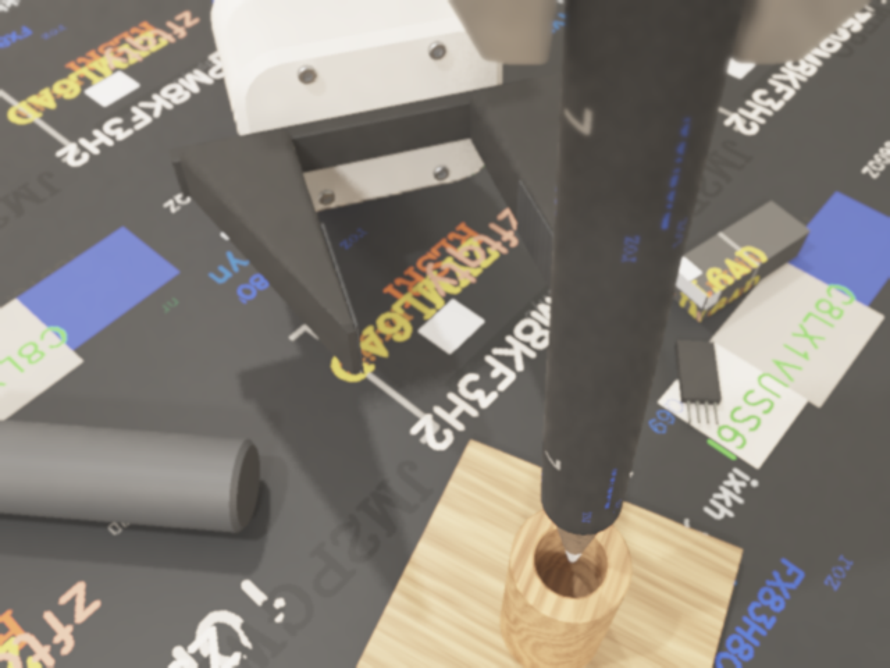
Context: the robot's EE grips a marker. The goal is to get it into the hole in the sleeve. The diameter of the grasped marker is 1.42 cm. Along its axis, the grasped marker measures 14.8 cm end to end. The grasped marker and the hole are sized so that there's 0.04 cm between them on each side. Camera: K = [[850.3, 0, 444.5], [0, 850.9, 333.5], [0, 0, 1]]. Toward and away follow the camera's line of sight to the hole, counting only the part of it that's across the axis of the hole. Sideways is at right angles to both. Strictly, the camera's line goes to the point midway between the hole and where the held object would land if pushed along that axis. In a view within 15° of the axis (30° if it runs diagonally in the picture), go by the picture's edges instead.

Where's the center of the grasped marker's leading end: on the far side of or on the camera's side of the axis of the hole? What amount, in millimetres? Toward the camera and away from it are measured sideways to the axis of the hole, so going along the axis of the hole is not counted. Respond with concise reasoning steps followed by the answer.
Bottom at (572, 558), hole at (571, 560)
Gap along the axis ≈ 2.0 mm
Pushed straight in, it lands at (571, 561)
Its miss has a component of 1.1 px towards the camera
Scale that way ≈ 4.68 px/mm
Offset = 1.1 / 4.68 = 0.2 mm
Final answer: 0.2 mm to the camera's side
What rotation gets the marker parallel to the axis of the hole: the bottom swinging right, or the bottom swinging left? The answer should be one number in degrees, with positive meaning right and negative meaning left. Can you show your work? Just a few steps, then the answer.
Bottom at (572, 558)
50 mm back along its center line: (590, 437)
If it were straight, that would be at (612, 435)
The difference has a component of 20.9 px left
At about 6.72 px/mm, that's 20.9 / 6.72 = 3.1 mm
Its top leans asin(3.1 / 50) = 4° that way, so its bottom points right
Final answer: -4
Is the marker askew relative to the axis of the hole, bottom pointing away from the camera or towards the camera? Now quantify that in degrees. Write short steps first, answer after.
Bottom at (572, 558)
50 mm back along its center line: (590, 437)
If it were straight, that would be at (612, 435)
The difference has a component of 8.3 px towards the camera
At about 5.67 px/mm, that's 8.3 / 5.67 = 1.5 mm
Its top leans asin(1.5 / 50) = 2° that way, so its bottom points away from the camera
Final answer: 2° away
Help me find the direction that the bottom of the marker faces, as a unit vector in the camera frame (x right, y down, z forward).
[0.07, 0.58, 0.81]
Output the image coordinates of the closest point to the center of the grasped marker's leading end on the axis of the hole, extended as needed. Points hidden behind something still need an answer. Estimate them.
(572, 556)
